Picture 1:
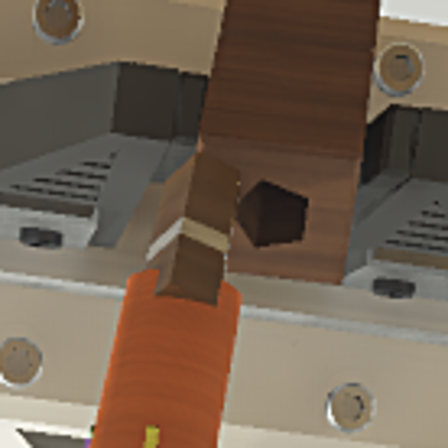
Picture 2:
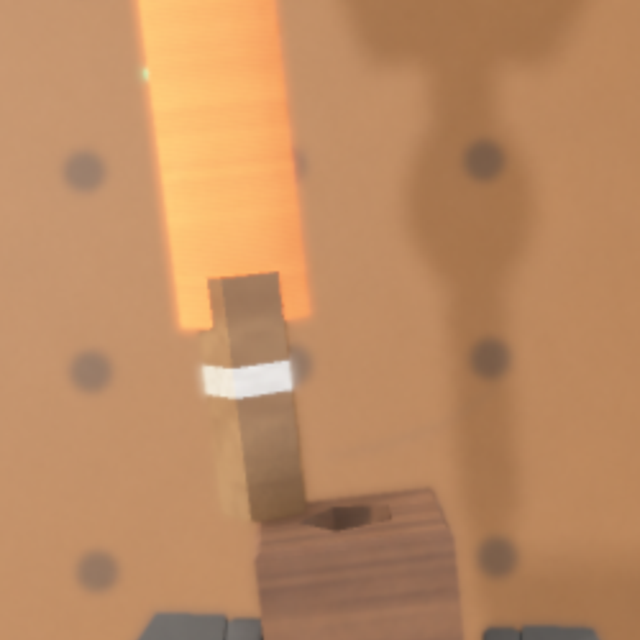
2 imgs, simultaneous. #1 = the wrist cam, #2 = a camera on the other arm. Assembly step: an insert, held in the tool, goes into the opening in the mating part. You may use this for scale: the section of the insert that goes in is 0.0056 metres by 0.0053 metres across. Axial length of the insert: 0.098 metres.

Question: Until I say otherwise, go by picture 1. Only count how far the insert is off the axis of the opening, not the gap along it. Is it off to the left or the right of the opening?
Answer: left
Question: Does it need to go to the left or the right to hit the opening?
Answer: right
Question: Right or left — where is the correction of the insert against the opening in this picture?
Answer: Right
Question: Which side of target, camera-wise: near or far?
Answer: Near.
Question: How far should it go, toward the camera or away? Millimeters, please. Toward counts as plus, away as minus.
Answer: -1.9 mm
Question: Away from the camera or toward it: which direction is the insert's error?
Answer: Toward the camera.
